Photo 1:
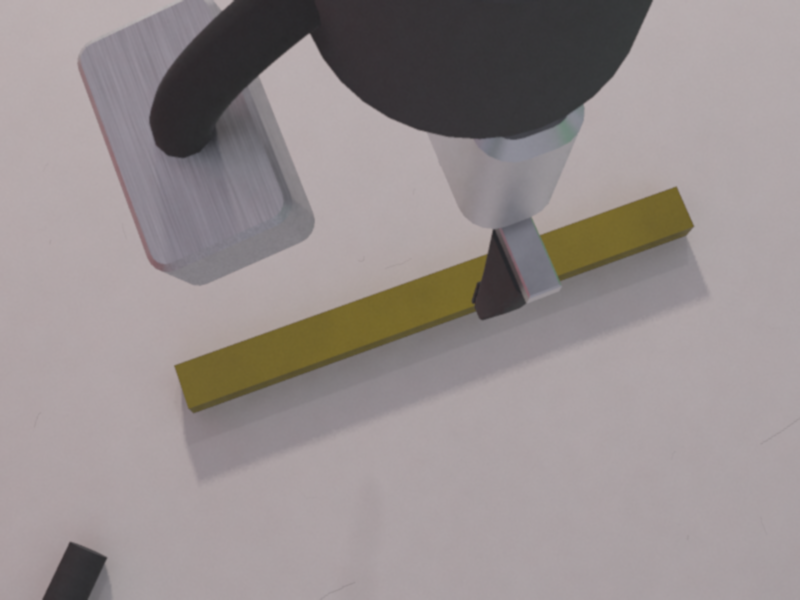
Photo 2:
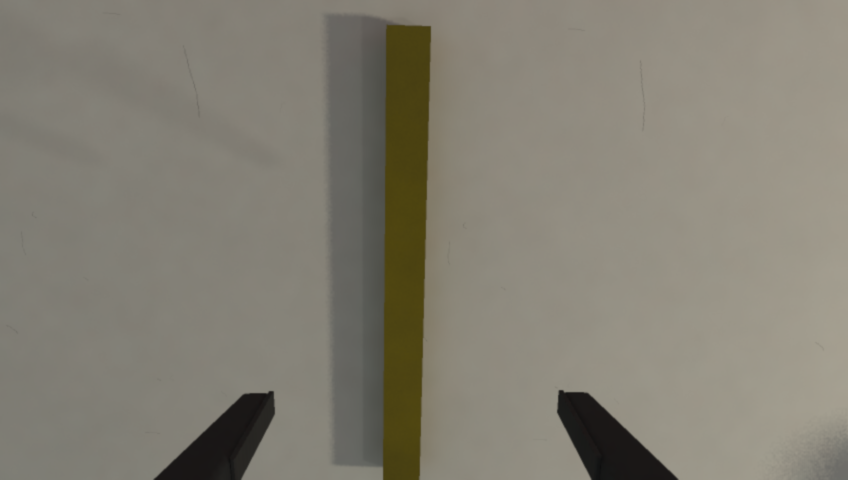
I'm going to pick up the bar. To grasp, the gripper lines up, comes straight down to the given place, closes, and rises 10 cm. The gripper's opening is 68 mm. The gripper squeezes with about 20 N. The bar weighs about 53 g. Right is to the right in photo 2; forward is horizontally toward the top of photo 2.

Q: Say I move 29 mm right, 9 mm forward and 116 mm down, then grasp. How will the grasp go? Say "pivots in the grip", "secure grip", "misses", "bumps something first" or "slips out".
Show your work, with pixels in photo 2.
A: Open fingertips: [406, 253] and [548, 253]
Their height above the table: 8 mm
Way in: a finger hits the bar at [403, 251].
Answer: bumps something first
